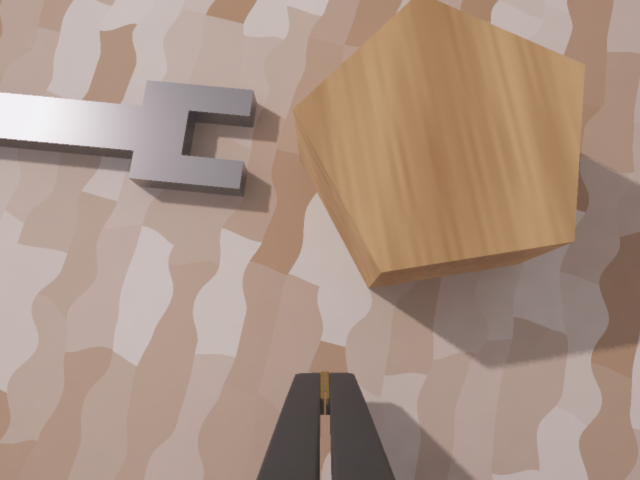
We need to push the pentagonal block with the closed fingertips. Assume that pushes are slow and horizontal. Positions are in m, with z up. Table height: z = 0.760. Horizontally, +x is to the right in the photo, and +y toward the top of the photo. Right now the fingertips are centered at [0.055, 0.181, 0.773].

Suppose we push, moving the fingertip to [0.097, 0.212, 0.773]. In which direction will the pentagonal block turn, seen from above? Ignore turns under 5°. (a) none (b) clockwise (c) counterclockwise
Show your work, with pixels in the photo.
The push goes from [324, 379] to [479, 259].
In the photo, it goes mostly right.
The center of mass is at [434, 157]. Projected to the push's height, it's at [430, 163].
The push's line passes below the center of mass.
Pushing right, below the center of mass, turns it counterclockwise.
Answer: c

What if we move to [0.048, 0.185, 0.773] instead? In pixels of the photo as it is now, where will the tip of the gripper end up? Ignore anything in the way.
[300, 362]

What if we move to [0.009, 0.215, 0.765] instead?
[165, 256]

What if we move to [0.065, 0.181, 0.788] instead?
[368, 383]
